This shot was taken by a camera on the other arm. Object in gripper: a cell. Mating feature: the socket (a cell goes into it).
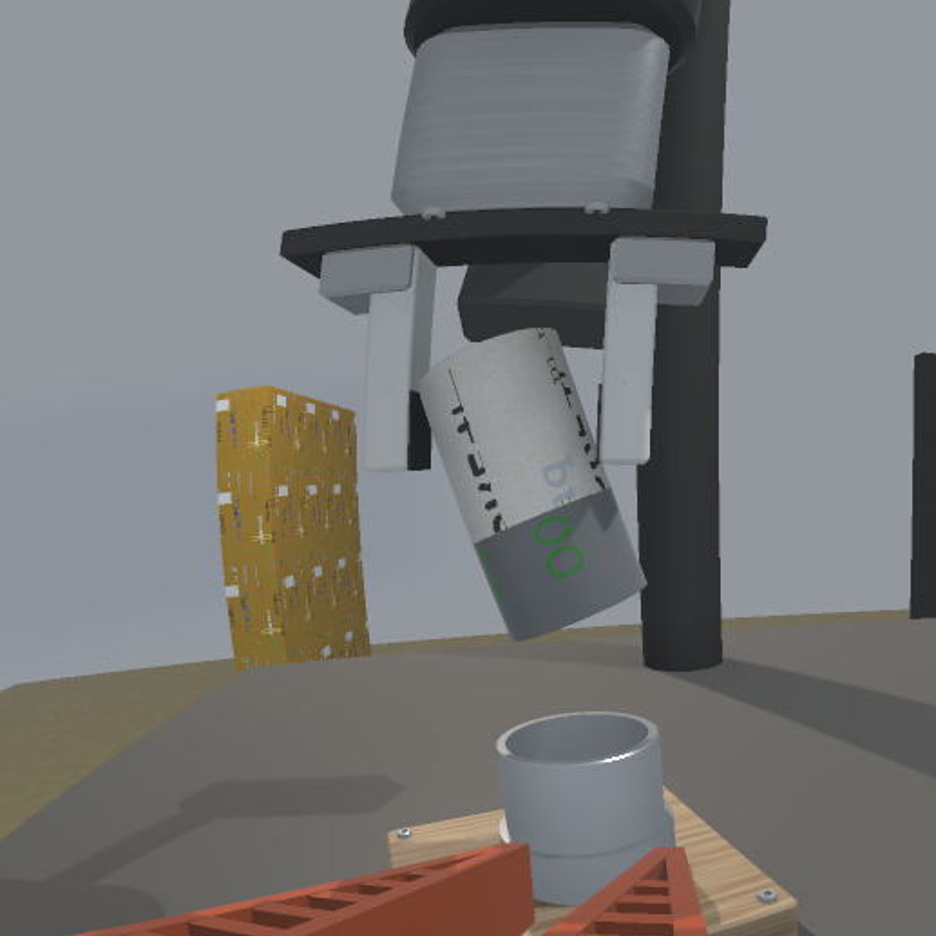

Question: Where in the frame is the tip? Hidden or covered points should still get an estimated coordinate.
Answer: (579, 612)
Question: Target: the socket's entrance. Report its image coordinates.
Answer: (576, 735)
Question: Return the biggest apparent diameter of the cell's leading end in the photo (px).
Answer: 146 px
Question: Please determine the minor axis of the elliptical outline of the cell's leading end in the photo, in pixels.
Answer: 16 px
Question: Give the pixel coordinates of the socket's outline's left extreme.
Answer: (505, 742)
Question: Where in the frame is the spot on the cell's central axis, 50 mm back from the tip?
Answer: (501, 403)
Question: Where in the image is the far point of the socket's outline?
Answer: (575, 714)
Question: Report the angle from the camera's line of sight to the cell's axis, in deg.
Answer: 84 degrees
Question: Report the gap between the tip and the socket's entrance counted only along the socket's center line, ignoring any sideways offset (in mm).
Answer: 28.6 mm
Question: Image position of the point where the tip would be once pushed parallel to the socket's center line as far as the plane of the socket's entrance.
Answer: (588, 734)
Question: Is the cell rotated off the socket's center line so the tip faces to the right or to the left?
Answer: Right
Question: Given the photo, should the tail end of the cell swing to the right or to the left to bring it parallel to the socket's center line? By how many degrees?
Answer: Right, 19 degrees
